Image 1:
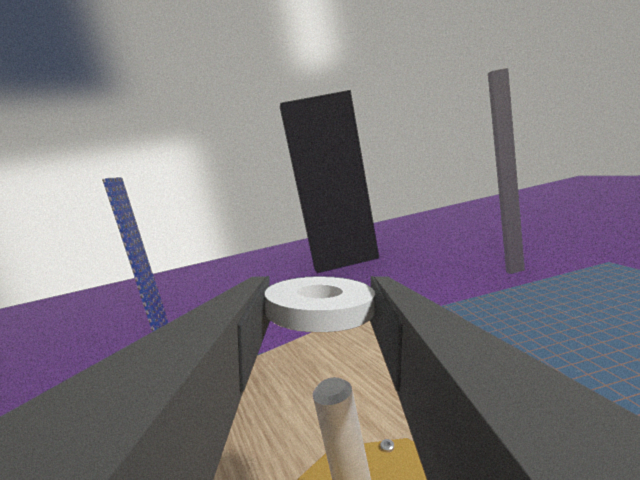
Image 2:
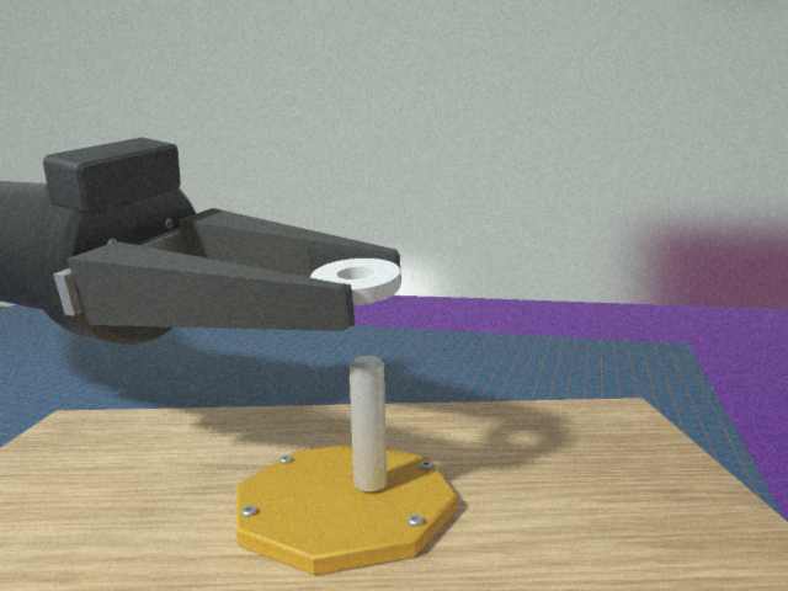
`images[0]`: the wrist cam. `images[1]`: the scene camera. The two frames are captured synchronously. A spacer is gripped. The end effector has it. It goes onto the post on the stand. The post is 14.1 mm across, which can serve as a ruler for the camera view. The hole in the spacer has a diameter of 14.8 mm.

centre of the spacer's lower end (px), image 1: (319, 310)
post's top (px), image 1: (331, 386)
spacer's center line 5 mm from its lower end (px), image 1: (319, 295)
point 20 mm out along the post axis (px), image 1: (319, 334)
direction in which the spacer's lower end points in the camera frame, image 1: [0.00, 0.99, 0.15]
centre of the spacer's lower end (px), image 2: (356, 288)
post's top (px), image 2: (366, 359)
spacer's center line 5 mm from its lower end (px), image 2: (355, 276)
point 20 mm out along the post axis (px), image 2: (364, 310)
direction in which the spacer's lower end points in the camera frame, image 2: [0.06, 0.92, 0.38]
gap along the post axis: 29.3 mm
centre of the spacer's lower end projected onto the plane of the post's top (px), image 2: (359, 359)
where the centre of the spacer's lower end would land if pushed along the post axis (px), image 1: (336, 389)

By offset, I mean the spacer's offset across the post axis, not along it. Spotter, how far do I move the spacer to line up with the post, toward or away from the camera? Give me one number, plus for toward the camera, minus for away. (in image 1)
-2.4 mm

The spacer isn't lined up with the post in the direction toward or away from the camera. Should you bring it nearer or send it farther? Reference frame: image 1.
Farther

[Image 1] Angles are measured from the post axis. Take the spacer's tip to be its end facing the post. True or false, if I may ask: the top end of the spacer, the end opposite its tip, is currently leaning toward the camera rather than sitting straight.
False

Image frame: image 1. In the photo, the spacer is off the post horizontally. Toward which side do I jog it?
The left side

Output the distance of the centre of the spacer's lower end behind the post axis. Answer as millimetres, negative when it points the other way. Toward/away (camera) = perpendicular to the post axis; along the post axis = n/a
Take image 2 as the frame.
-0.6
